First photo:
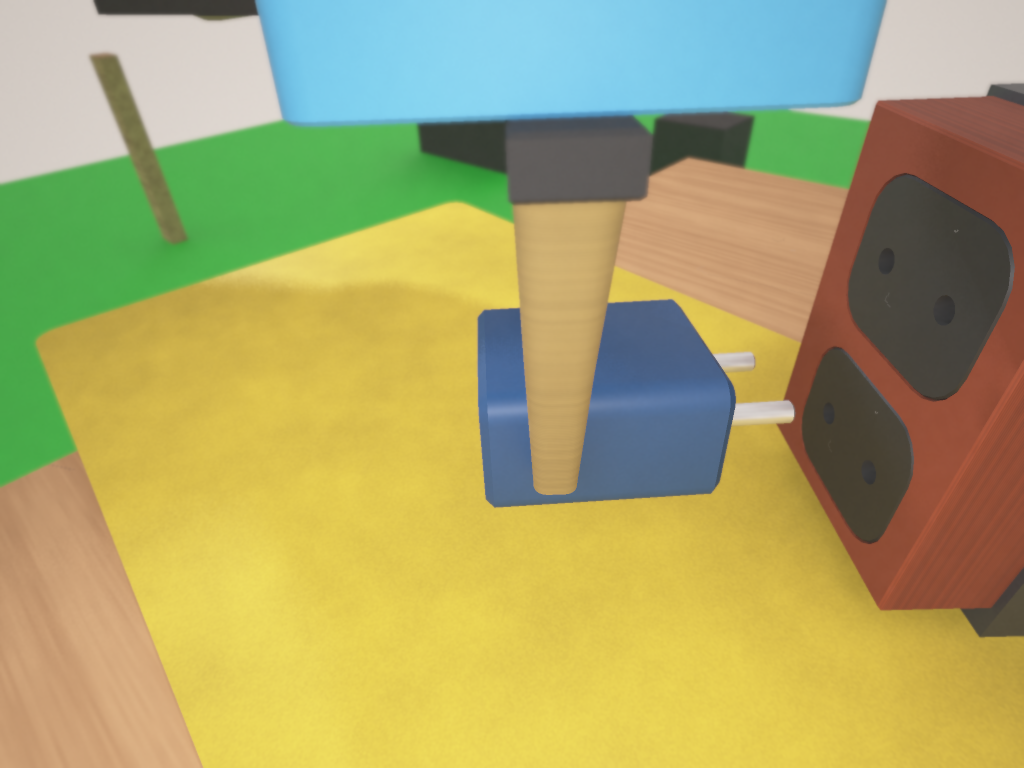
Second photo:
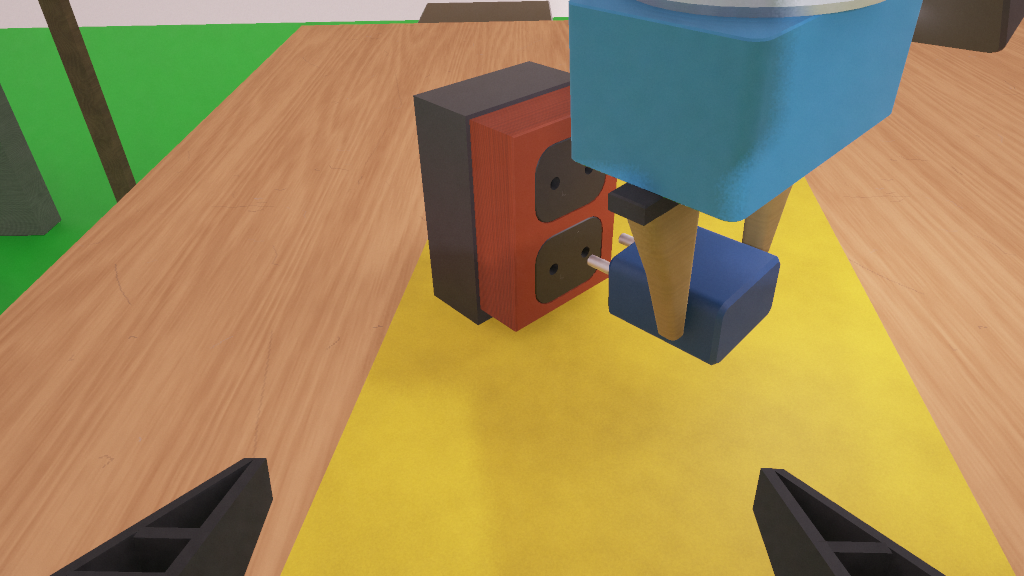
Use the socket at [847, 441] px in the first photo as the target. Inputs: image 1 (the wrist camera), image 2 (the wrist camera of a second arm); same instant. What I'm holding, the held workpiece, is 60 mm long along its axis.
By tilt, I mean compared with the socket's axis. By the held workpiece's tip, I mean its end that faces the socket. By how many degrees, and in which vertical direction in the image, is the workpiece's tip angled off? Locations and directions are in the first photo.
2° up
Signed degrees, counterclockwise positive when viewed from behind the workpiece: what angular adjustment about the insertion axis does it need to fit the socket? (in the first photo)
-4
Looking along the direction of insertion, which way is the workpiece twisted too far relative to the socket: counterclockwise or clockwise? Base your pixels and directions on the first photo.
counterclockwise
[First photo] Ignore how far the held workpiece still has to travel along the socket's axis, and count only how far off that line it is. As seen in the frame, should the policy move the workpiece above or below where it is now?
Below
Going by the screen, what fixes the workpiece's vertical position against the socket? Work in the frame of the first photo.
Bring it lower
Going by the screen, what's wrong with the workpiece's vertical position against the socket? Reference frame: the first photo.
It's high
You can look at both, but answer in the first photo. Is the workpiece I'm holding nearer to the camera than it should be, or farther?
It's nearer than it should be.
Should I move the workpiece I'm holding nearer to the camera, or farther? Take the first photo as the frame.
I should move it farther.
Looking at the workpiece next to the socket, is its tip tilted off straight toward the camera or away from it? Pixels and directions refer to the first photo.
Its tip is tilted off away from the camera.
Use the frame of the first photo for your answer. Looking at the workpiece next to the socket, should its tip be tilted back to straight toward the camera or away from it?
Its tip should be tilted back toward the camera.
